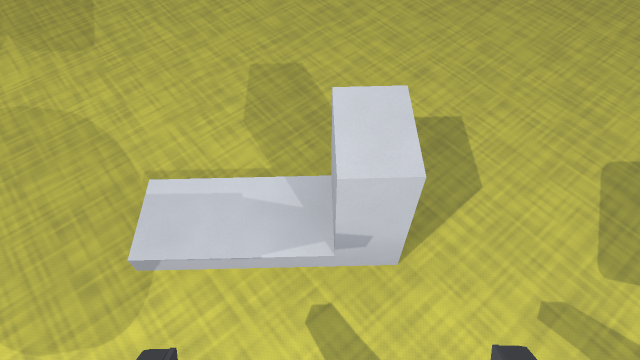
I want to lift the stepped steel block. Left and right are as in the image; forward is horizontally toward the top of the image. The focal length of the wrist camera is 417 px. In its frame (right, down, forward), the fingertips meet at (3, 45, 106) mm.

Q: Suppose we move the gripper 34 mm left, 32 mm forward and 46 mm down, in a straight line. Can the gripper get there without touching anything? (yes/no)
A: yes

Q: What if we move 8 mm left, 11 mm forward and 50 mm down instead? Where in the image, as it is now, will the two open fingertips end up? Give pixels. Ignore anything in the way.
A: (202, 357) and (418, 355)

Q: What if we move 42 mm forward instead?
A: (204, 215) and (458, 212)

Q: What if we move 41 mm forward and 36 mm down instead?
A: (226, 264) and (434, 262)

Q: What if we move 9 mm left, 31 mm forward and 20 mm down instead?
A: (187, 274) and (423, 272)
